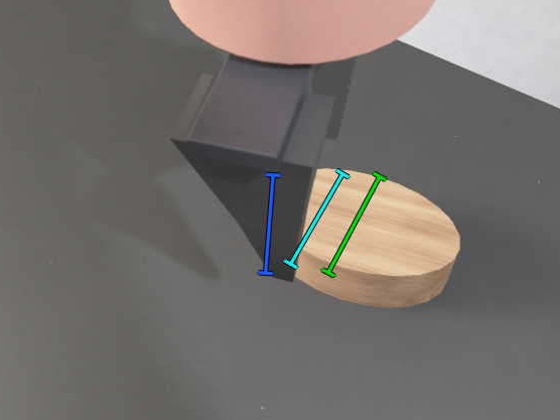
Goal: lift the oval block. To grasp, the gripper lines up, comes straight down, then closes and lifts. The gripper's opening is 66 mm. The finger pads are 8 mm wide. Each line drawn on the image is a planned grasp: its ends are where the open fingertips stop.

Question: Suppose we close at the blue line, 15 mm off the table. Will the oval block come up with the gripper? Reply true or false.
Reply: false
